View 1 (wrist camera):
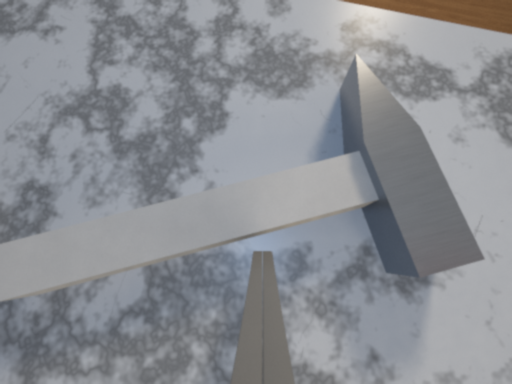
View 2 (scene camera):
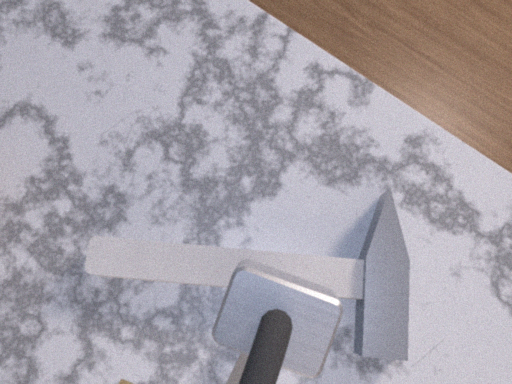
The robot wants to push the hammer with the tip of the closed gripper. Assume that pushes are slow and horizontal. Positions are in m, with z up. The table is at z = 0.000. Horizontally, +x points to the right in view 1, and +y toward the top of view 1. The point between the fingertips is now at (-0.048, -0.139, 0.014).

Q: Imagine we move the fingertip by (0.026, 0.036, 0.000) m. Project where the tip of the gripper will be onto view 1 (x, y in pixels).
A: (309, 188)

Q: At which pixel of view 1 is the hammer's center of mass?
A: (372, 183)

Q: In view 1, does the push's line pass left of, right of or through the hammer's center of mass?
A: Left of it

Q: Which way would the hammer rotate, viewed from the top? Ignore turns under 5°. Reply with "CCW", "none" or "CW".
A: CW

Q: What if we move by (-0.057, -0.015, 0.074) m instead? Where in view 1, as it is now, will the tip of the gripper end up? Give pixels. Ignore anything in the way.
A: (4, 326)
